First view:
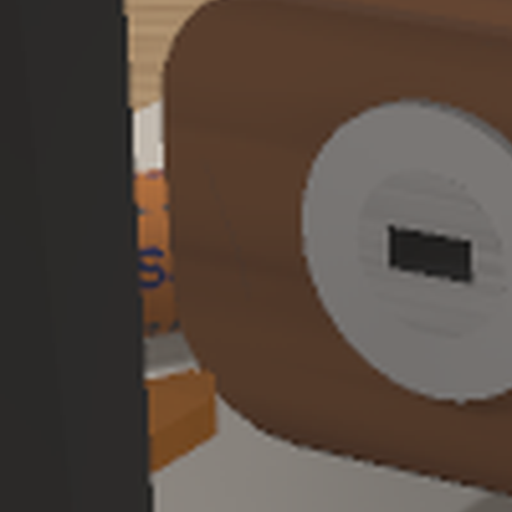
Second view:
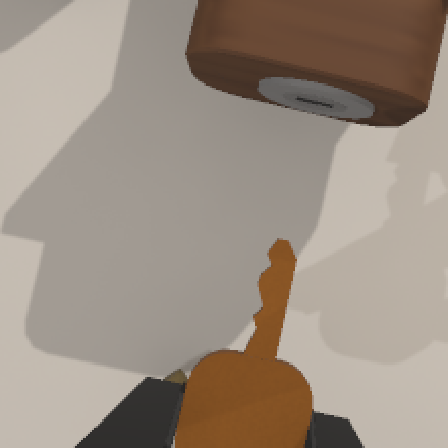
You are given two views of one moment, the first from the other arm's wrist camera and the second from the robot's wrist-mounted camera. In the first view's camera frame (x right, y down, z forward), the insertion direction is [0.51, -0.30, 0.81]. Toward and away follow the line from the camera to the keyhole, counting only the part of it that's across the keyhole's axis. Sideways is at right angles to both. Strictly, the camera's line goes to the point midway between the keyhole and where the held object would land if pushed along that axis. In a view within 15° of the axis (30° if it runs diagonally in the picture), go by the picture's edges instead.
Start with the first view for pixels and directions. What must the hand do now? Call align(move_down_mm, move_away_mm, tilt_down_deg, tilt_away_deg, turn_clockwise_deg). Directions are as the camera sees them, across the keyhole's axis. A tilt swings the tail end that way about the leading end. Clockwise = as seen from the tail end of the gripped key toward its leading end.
align(-0.1, -0.2, 0, 0, 0)
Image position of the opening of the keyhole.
[430, 254]
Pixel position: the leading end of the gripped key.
[204, 389]
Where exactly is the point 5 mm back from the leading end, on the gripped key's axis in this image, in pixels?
[156, 418]
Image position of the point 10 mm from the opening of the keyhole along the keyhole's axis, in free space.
[348, 302]
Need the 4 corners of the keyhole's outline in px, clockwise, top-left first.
[388, 224], [471, 241], [473, 284], [390, 267]
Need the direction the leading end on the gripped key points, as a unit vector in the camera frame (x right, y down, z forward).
[0.50, -0.30, 0.81]
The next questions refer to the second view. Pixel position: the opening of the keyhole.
[314, 102]
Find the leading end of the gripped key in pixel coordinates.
[283, 239]
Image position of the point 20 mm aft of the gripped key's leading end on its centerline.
[259, 347]
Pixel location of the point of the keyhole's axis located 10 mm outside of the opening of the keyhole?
[303, 154]
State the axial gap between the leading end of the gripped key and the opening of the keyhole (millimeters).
26.0
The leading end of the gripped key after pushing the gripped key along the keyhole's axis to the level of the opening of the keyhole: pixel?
[314, 102]
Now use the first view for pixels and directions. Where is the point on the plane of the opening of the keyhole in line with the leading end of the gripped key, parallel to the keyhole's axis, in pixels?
[429, 257]
